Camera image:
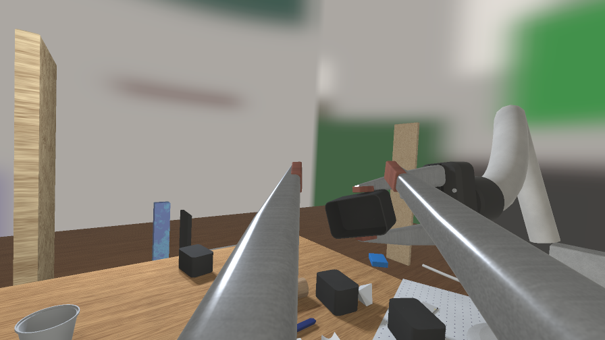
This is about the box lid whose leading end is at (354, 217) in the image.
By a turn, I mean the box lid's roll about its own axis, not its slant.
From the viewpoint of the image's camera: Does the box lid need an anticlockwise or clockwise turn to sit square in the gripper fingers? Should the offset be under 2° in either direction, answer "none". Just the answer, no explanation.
Clockwise
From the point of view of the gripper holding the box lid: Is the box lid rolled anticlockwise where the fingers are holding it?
No
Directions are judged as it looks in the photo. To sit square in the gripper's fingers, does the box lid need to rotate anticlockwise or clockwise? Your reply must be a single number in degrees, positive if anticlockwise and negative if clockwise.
-9
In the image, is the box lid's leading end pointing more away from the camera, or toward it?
Toward
